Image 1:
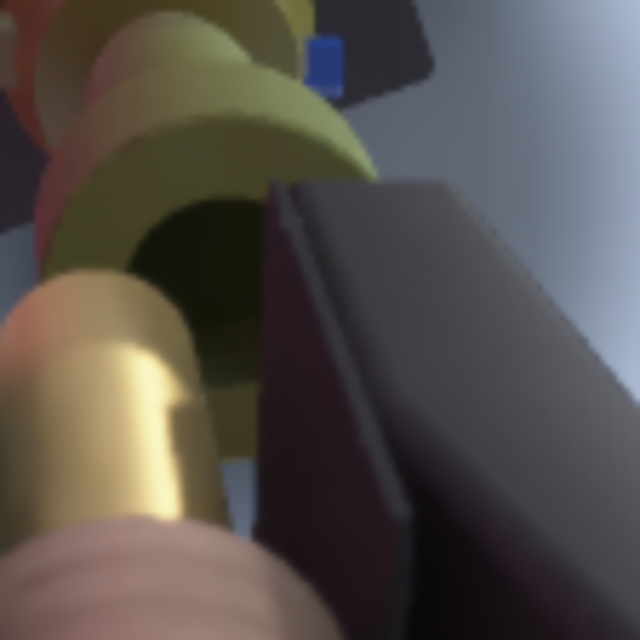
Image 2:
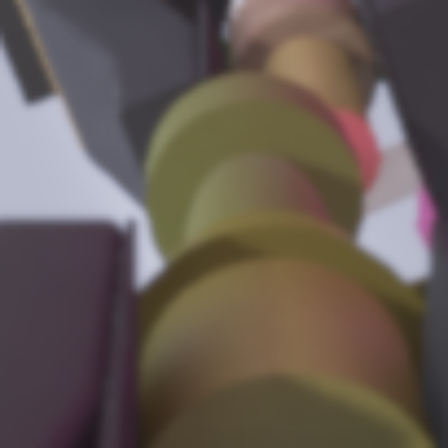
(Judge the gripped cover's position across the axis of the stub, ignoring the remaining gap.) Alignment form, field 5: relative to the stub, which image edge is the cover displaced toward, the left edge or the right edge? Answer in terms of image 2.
Left edge
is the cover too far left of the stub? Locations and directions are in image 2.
yes
